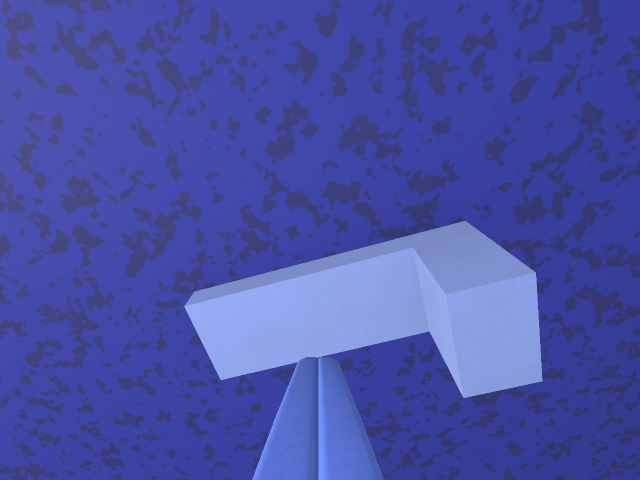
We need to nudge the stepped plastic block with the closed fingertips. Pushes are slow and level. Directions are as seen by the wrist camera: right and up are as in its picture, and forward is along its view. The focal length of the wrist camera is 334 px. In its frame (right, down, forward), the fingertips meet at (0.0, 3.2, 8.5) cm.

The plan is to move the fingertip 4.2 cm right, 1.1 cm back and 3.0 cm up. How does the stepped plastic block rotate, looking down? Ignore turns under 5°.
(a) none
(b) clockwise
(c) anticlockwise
b
